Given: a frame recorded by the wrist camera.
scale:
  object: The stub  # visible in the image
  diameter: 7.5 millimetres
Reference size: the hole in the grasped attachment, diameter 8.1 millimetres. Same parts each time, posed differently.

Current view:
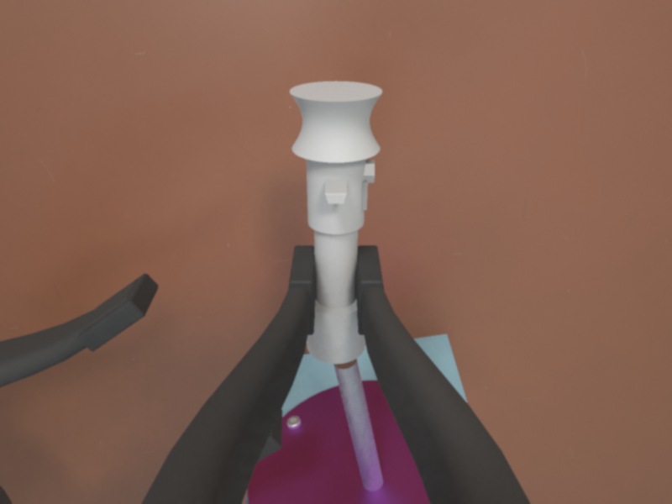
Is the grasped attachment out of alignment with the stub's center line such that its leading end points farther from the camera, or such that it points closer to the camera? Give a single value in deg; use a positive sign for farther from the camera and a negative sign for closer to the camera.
2
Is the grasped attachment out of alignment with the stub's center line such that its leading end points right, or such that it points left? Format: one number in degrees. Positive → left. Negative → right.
10
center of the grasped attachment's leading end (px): (336, 344)
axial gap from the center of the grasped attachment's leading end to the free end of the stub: 10 mm

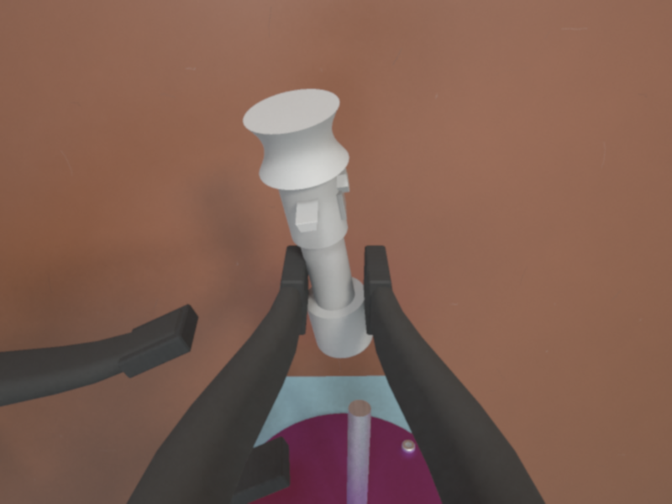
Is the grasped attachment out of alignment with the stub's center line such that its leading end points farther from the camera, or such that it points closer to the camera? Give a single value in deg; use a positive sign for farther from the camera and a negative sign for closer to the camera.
11
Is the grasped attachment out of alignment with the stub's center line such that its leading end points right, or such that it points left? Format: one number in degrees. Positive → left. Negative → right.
-9
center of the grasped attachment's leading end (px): (344, 335)
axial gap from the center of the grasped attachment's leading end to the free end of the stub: 28 mm

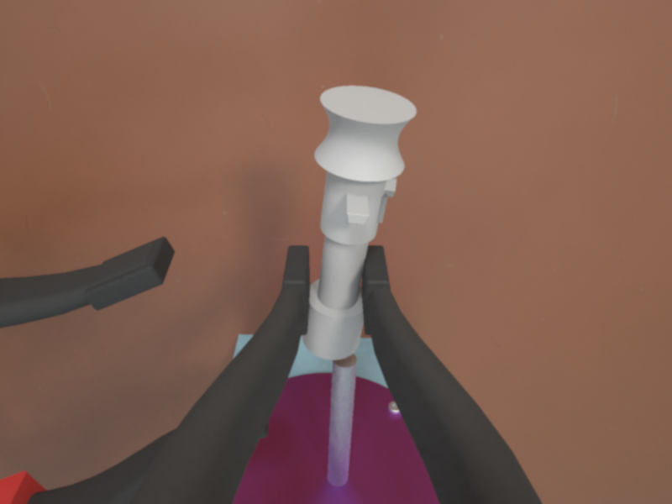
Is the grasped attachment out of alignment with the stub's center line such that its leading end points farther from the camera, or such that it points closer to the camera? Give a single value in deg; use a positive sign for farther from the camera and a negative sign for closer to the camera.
5
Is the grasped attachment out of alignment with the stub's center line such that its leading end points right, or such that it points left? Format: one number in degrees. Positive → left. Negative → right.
5
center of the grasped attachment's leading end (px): (330, 338)
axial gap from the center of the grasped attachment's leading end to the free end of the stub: 8 mm

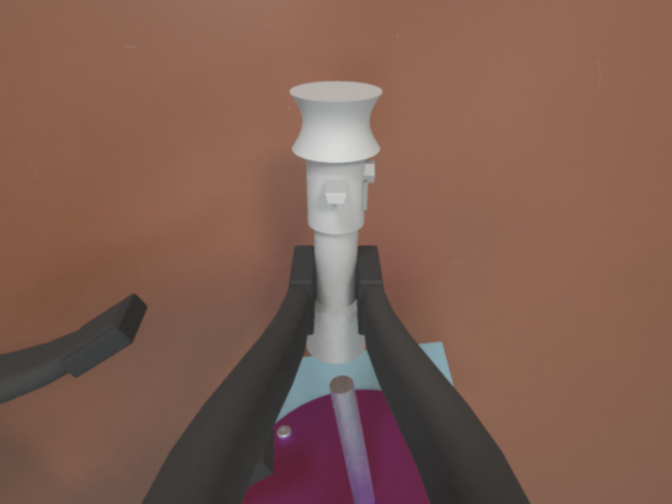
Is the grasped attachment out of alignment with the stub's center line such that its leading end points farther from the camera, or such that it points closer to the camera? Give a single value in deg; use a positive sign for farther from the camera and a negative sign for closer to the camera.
-1
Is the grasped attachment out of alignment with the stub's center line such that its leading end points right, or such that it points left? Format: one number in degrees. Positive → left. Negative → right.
9
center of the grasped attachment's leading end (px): (335, 344)
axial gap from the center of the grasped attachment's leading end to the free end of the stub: 12 mm
